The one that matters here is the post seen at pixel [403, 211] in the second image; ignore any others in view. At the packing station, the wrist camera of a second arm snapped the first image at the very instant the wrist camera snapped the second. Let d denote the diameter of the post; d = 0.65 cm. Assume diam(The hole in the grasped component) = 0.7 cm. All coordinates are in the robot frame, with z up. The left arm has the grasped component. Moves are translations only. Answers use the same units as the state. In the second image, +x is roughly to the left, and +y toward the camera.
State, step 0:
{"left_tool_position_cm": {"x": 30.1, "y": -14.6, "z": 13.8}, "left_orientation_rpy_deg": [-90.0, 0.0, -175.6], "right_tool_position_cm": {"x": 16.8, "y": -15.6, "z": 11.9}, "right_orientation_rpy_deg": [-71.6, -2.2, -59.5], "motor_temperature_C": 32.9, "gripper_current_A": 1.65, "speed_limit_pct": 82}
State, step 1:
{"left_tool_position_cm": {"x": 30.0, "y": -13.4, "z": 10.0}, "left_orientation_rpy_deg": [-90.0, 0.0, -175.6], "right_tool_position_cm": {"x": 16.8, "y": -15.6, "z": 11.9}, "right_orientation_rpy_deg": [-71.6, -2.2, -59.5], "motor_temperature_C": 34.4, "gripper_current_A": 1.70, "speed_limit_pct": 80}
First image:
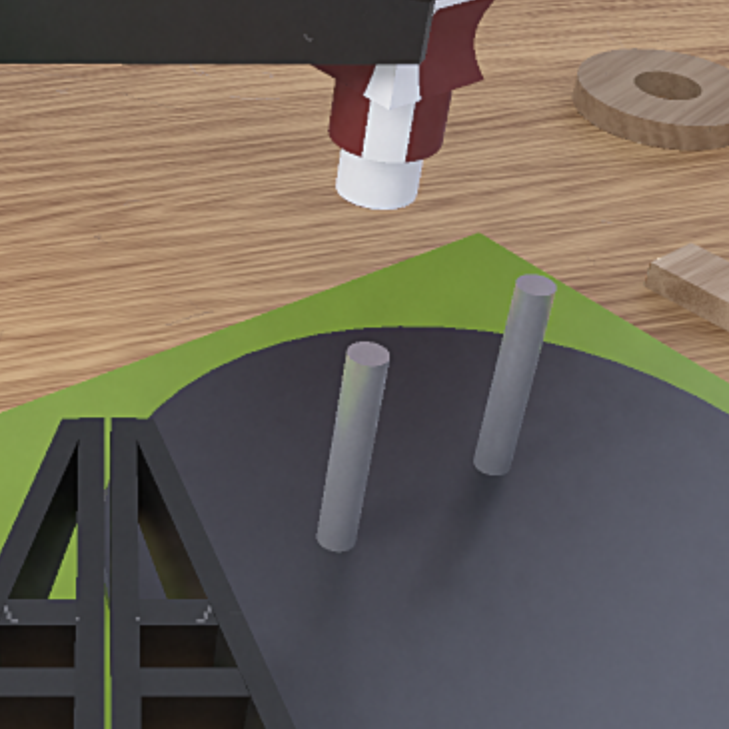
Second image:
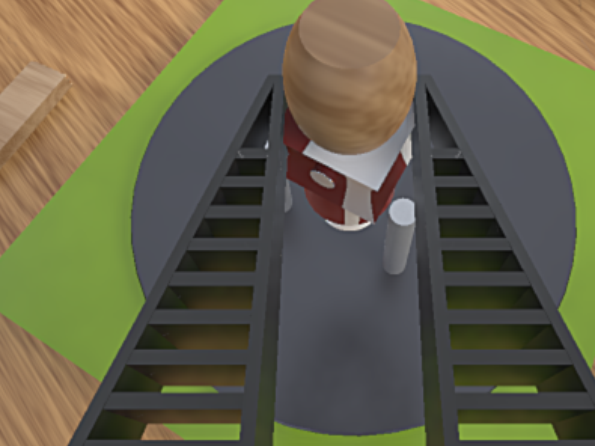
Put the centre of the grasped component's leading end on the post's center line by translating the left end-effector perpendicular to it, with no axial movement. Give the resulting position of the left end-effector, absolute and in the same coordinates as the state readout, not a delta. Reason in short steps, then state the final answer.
Now at {"x": 30.0, "y": -13.4, "z": 10.0}
Move by {"x": -1.2, "y": -0.7, "z": 0.0}
x: 30.0 - 1.2 = 28.8
y: -13.4 - 0.7 = -14.1
z: 10.0 + 0.0 = 10.0
Final answer: {"x": 28.8, "y": -14.1, "z": 10.0}

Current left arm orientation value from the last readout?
[-90.0, 0.0, -175.6]
